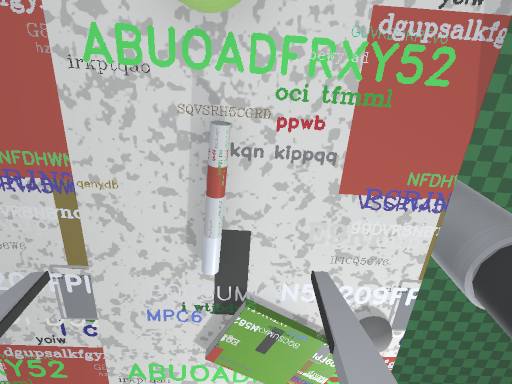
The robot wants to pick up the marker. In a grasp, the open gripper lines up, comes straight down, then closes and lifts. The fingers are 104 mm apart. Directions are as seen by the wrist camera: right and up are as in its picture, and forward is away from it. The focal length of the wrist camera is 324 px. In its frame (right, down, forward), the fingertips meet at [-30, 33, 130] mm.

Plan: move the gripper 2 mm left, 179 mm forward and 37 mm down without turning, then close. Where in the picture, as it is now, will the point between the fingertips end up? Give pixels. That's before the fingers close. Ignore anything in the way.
[222, 265]

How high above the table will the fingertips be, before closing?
6 mm

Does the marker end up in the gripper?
Yes
